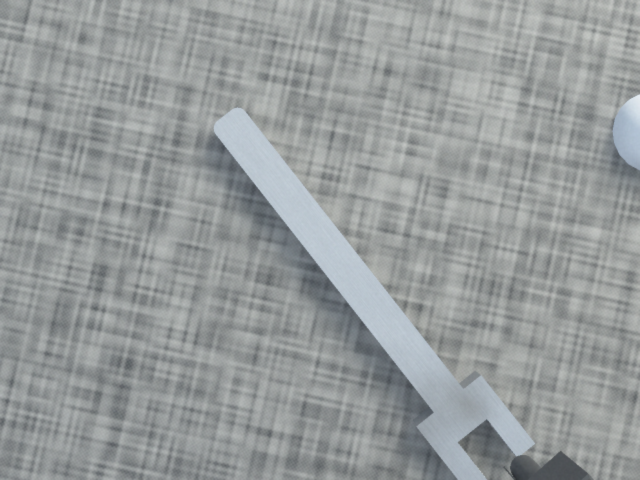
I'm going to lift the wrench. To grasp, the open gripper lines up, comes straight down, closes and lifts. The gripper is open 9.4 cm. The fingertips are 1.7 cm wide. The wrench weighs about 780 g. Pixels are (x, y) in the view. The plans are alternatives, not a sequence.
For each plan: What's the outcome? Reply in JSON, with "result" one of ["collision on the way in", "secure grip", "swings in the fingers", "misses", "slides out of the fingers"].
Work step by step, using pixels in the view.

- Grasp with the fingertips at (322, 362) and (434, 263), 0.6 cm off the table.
Way in: clear.
The fingers overlap it by 0.8 cm from their tips.
Width at the pads: 2.3 cm
Once gripped, the pads press on it head-on.
Weight: about 780 g
Center of mass: (374, 306), 0.5 cm horizontally from the middle of where it's gripped
The pads can hold that.
Answer: {"result": "secure grip"}

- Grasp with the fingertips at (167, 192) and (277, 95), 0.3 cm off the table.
Way in: clear.
The fingers overlap it by 1.0 cm from their tips.
Width at the pads: 2.3 cm
Once gripped, the pads press on it head-on.
Weight: about 780 g
Center of mass: (374, 306), 14.2 cm horizontally from the middle of where it's gripped
That's more twist than the pads can resist.
Answer: {"result": "swings in the fingers"}
